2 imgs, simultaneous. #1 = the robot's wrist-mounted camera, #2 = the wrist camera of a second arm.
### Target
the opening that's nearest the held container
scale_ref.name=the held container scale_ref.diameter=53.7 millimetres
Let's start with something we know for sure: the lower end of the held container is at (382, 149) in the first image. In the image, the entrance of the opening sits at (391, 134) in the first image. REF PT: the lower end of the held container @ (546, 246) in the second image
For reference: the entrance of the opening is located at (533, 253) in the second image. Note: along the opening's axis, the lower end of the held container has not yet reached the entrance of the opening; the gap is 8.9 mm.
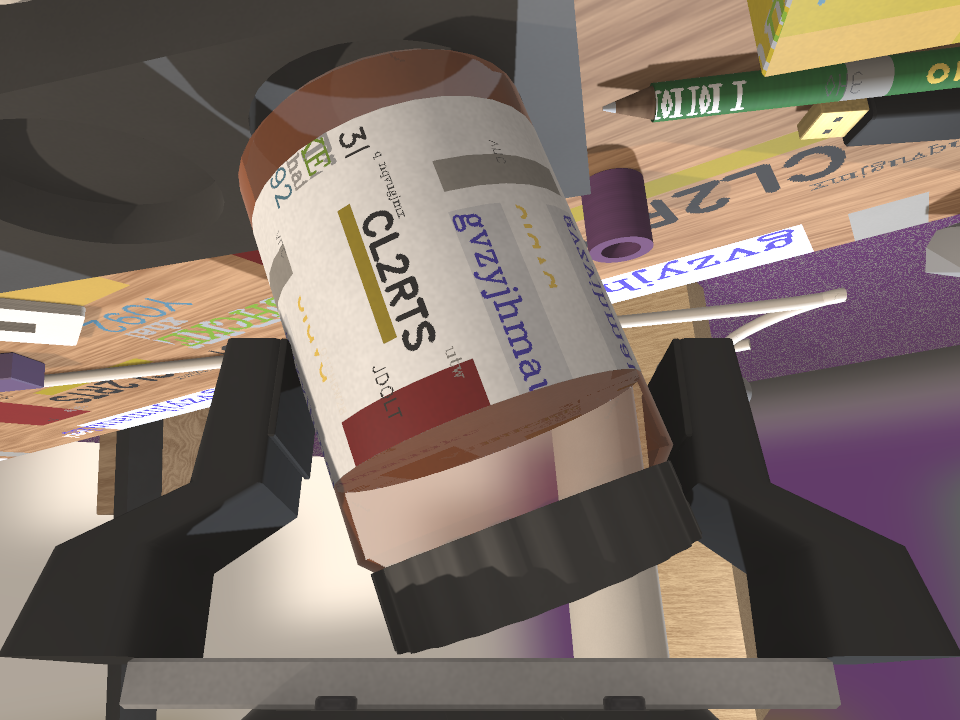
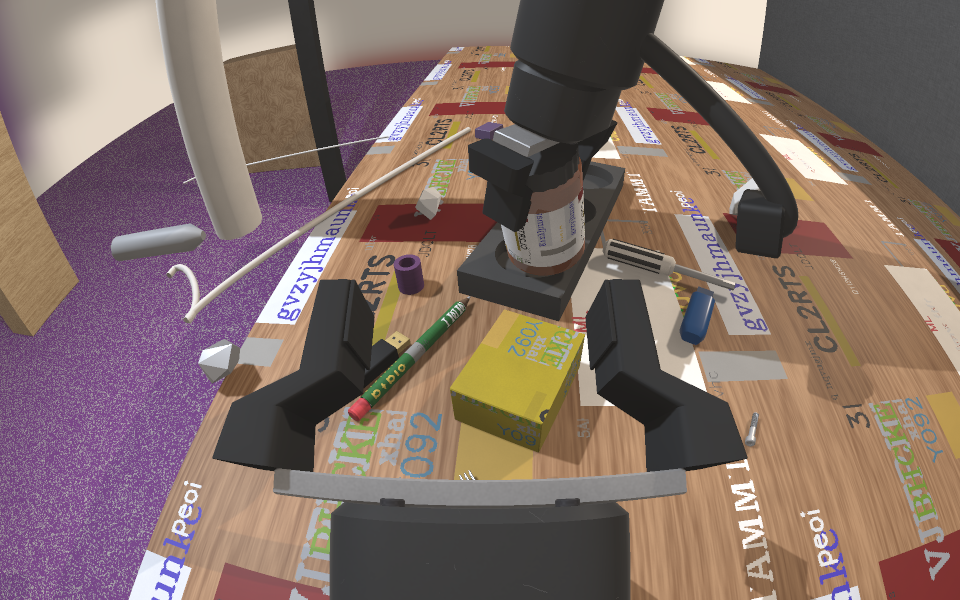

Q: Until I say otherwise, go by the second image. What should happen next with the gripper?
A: Tilt the held container's rear end 7° right and 14° away from the camera, pivoting on its leading end. Shift the held container 8.4 mm left and 3.8 mm away from the camera. Then push it straight in.
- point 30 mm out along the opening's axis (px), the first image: (399, 273)
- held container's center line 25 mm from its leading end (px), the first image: (426, 266)
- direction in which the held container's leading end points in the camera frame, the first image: [-0.35, -0.91, 0.23]
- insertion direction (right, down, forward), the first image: [-0.08, -0.97, 0.23]
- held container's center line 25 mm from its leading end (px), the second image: (542, 220)
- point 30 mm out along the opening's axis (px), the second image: (534, 216)
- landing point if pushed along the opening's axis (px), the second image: (545, 256)
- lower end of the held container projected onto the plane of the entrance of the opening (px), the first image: (380, 107)

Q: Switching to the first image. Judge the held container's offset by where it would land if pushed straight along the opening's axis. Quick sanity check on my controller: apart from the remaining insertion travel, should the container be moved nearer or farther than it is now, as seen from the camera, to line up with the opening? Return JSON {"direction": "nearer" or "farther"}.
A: {"direction": "farther"}

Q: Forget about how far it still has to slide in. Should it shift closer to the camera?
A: No
